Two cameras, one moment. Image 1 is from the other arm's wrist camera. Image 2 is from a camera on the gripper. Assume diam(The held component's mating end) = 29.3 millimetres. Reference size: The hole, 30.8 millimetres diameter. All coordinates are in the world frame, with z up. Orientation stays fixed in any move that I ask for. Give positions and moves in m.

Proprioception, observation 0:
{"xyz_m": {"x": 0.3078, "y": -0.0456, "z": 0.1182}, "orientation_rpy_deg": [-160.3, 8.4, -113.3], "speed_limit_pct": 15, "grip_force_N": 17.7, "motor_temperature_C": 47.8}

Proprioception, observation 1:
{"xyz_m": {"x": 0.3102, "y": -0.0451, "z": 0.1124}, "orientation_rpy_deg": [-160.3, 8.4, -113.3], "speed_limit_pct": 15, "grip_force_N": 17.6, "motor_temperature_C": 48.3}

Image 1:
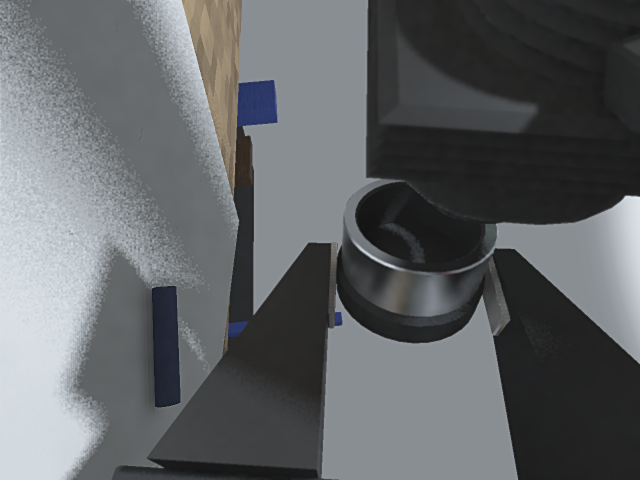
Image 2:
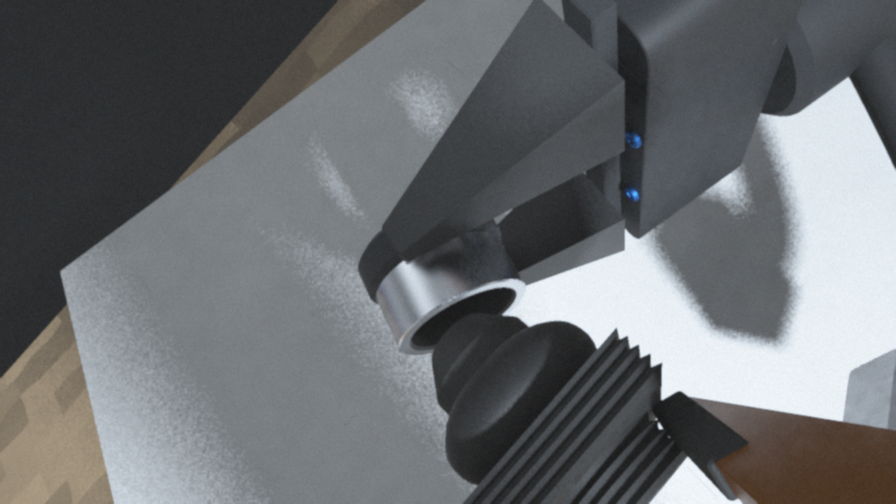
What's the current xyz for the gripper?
{"x": 0.3102, "y": -0.0451, "z": 0.1124}

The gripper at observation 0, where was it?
{"x": 0.3078, "y": -0.0456, "z": 0.1182}
